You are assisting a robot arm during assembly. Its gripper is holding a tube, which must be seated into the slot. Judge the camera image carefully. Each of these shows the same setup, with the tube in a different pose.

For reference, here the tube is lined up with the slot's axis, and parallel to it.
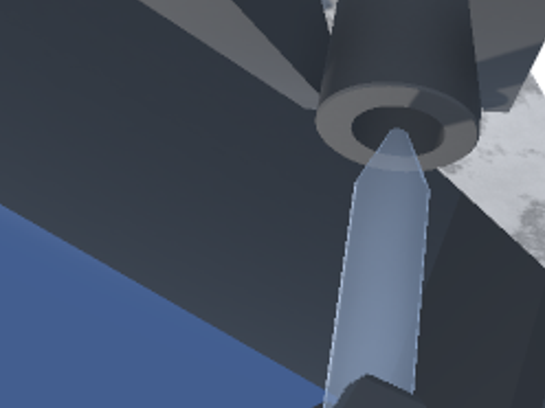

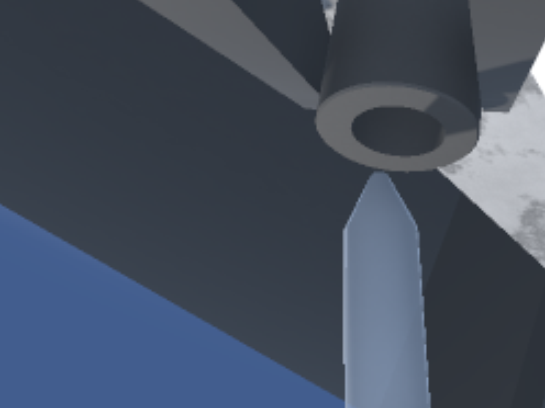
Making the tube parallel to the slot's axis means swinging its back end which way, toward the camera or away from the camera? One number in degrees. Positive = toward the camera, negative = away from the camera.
-3
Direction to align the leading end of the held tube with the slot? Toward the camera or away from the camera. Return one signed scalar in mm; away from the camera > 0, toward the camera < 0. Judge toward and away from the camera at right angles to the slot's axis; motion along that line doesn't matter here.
-6.0
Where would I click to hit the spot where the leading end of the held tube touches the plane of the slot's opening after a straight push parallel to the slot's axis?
[382, 151]

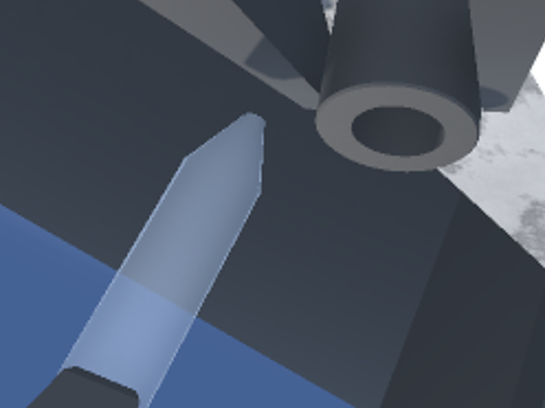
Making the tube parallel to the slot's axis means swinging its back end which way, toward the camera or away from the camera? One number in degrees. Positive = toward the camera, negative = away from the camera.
10
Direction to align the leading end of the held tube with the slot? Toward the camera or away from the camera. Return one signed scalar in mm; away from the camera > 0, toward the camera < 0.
1.9
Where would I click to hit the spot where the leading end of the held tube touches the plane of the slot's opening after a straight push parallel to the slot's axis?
[258, 102]

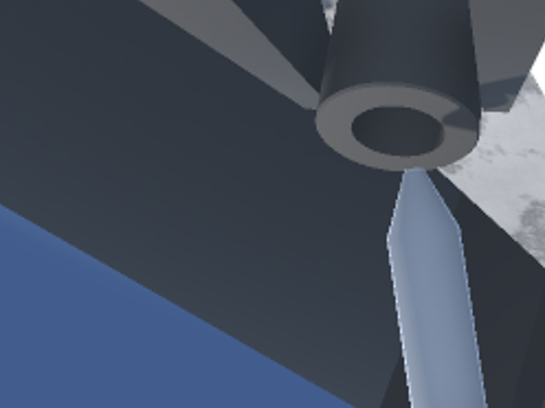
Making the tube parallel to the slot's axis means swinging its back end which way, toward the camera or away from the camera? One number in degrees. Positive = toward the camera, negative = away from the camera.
27
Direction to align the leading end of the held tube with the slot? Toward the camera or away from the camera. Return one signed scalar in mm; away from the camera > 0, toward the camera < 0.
-0.7
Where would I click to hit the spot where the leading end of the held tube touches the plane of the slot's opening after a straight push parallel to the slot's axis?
[417, 136]

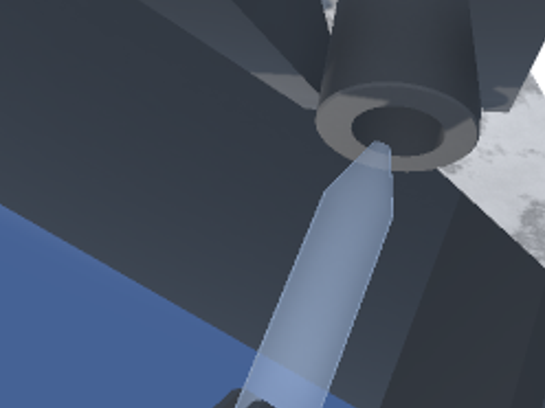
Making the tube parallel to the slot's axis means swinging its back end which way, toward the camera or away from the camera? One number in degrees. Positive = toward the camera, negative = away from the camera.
15
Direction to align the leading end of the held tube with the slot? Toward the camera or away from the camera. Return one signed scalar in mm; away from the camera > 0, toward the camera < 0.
-2.5
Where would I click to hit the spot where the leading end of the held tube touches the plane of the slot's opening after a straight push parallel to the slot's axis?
[382, 139]

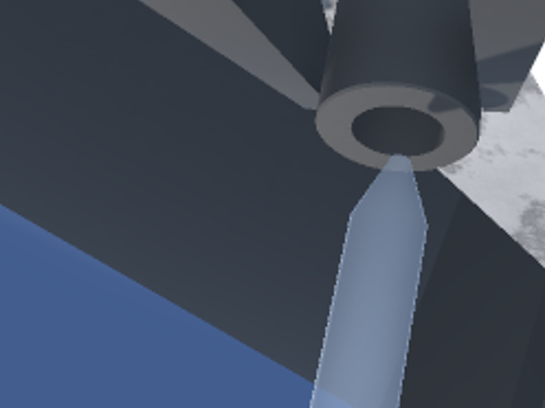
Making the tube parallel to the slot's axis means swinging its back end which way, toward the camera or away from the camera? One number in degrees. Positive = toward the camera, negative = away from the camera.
8
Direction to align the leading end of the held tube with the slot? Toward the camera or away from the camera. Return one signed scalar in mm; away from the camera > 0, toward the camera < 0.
1.9
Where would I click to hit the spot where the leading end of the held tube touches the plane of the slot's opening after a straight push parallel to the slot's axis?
[404, 125]

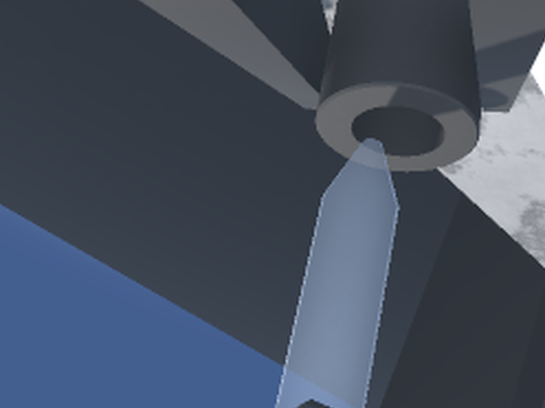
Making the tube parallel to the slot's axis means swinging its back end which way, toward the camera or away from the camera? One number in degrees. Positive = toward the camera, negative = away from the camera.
6
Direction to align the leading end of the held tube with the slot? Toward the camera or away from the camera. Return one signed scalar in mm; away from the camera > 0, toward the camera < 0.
0.6
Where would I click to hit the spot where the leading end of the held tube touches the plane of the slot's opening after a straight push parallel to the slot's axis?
[374, 127]

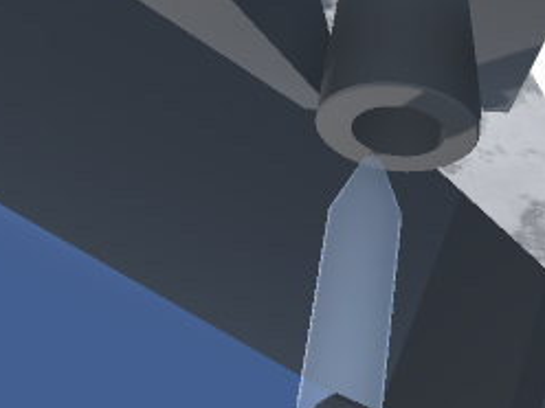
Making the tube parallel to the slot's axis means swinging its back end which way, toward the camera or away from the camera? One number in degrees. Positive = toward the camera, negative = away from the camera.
-2
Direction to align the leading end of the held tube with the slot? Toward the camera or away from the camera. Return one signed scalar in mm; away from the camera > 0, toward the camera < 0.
-6.9
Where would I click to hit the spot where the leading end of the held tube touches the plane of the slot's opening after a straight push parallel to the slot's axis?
[373, 153]
